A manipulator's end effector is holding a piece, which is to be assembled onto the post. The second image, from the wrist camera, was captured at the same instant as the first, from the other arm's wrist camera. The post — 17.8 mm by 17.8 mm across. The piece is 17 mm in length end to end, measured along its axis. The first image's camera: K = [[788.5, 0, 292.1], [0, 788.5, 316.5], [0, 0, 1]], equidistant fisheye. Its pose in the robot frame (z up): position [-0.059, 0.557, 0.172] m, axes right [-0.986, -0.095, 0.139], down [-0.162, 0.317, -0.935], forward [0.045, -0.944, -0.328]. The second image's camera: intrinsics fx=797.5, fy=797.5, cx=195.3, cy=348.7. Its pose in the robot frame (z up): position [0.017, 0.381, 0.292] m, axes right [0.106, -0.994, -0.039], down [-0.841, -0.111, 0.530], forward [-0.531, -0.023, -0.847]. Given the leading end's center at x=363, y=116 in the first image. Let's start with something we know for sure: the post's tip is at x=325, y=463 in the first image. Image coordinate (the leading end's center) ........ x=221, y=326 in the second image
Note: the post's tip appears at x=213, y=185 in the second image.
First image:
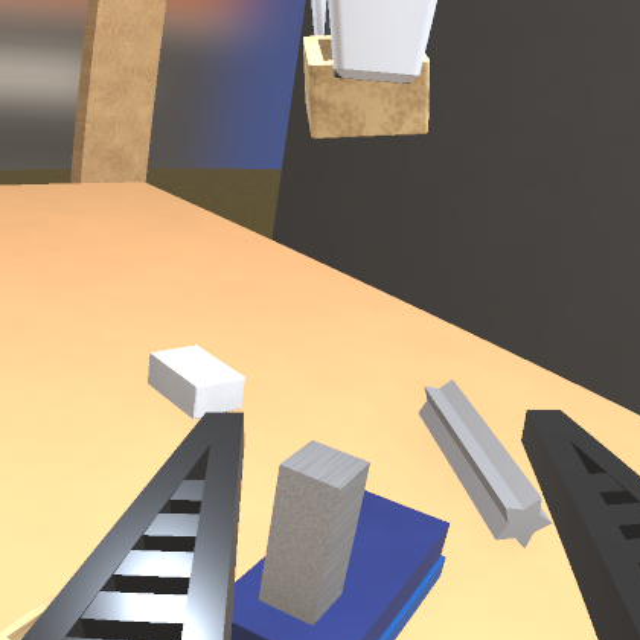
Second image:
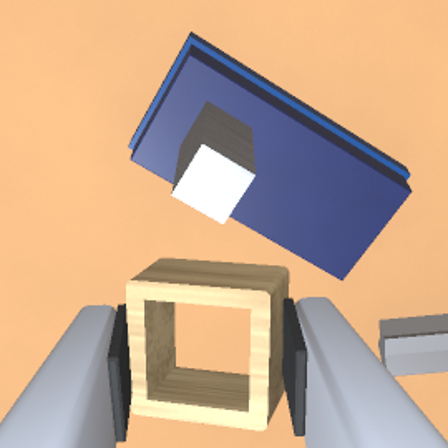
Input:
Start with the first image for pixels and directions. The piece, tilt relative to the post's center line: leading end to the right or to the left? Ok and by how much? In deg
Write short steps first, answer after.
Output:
Leading end at x=363, y=116
10 mm back along its center line: x=363, y=75
If it were straight, that would be at x=370, y=74
The difference has a component of 6.5 px to the left
At about 4.4 px/mm, that's 6.5 / 4.4 = 1.5 mm
Its tail end leans asin(1.5 / 10) = 9° that way, so its leading end points to the right
=> 9° right
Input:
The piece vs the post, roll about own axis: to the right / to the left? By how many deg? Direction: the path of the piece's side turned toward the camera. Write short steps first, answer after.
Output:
Across its leading end, its midline runs from x=308, y=119 to x=418, y=114
Matched to the post, that would run from x=315, y=109 to x=415, y=125
So it's rolled about 33° to the right
=> 33° right
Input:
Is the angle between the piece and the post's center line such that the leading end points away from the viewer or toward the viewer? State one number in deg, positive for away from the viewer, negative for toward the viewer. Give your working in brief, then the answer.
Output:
If it were straight, the piece would be seen about 86° from end-on
It's seen about 70° from end-on
Its tail end leans 86 - 70 = 16° toward the viewer, so its leading end points away from the viewer
=> 16
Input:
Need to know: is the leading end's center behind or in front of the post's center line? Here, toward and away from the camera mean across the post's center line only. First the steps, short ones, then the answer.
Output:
The first image: leading end at x=363, y=116, post at x=325, y=463
The second image: leading end at x=221, y=326, post at x=213, y=185
Let g be the gap along the axis, d the offset away from the first image's camera, and s the offset to the right in the first image
s ≈ -5.0 mm
In the first image it looks 78.6 mm out along the axis: 0.87 g + 0.49 d + 0.01 s = 78.6
In the second image it looks 3.3 mm across the axis (right is positive): 1.0 d - 0.08 s = 3.3
Solving: g = 88.8 mm, d = 2.9 mm
=> behind
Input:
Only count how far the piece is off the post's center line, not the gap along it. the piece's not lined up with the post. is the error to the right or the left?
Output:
to the left
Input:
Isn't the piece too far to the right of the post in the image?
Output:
No
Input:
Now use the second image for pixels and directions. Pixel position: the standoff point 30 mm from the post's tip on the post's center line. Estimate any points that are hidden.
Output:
x=210, y=226
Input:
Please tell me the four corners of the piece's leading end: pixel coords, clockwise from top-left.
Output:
x=157, y=256, x=290, y=266, x=285, y=394, x=160, y=380
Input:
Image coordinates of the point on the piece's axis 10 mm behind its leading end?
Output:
x=207, y=343
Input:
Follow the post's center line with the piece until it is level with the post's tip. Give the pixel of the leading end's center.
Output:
x=225, y=170
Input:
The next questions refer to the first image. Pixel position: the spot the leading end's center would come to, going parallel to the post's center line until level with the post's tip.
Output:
x=308, y=454
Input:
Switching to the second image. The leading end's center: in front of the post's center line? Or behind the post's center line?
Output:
in front
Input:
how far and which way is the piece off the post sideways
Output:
3.4 mm right
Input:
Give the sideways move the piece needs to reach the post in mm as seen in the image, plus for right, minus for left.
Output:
-3.4 mm
